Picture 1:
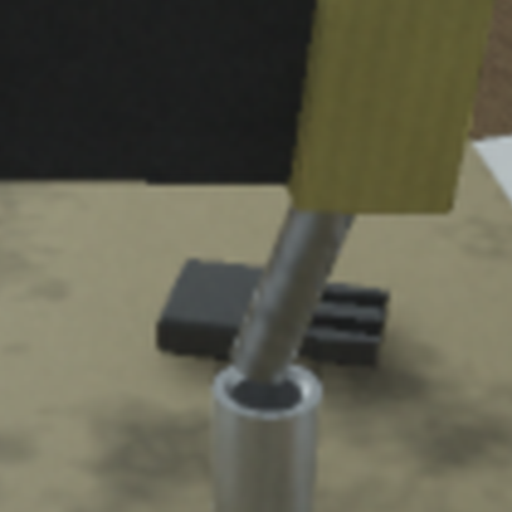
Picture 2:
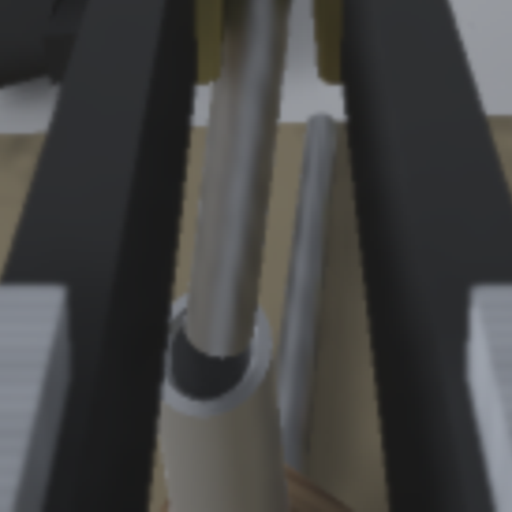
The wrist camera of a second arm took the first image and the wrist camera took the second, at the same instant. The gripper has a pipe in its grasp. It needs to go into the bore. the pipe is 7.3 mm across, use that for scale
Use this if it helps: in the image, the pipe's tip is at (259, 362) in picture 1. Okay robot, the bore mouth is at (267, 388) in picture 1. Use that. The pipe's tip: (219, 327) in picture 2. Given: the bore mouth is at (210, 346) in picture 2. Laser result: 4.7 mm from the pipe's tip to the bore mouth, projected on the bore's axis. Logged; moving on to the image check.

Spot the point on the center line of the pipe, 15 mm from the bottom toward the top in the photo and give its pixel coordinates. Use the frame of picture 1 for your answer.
(299, 267)
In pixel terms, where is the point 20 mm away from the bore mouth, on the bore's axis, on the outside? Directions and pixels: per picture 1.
(273, 243)
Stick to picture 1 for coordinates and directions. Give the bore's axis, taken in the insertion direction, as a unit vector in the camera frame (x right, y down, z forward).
[-0.02, 0.85, 0.53]
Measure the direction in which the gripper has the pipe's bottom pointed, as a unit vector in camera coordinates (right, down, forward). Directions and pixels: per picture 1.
[-0.29, 0.73, 0.62]
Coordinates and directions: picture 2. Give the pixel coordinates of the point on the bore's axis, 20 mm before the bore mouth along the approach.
(191, 203)
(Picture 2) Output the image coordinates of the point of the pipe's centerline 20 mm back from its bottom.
(240, 142)
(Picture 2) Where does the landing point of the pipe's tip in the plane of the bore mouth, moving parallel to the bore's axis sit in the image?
(223, 359)
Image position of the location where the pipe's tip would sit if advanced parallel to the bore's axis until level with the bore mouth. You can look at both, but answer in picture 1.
(258, 395)
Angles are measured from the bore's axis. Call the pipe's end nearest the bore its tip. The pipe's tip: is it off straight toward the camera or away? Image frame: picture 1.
Away, by 8°.
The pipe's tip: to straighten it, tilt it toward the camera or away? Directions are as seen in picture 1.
Toward, by 8°.
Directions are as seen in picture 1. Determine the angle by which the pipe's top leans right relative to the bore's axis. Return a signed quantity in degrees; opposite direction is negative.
16
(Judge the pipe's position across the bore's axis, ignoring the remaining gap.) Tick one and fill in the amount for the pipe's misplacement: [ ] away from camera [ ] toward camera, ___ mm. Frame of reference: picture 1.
Toward camera, 1.8 mm
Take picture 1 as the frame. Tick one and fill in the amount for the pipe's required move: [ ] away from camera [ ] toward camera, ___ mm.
Away from camera, 1.8 mm
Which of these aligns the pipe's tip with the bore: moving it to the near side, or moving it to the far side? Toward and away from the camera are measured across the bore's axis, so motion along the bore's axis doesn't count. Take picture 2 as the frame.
far side
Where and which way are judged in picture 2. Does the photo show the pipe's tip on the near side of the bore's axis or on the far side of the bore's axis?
near side
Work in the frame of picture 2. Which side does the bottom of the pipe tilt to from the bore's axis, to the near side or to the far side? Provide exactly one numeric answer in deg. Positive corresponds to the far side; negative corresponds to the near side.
-12
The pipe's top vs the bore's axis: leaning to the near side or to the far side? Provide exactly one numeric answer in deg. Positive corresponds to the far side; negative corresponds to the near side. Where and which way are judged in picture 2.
12
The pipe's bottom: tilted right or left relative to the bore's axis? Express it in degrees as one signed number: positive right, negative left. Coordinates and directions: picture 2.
-13
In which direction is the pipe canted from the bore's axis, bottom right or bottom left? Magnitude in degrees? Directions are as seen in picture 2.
left, 13°
